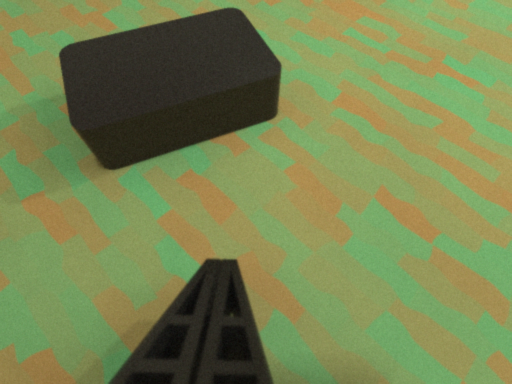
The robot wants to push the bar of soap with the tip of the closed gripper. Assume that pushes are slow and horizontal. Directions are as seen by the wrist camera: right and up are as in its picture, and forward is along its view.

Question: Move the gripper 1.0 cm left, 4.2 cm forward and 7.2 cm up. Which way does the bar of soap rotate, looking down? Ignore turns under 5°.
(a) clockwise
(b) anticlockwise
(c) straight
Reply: b
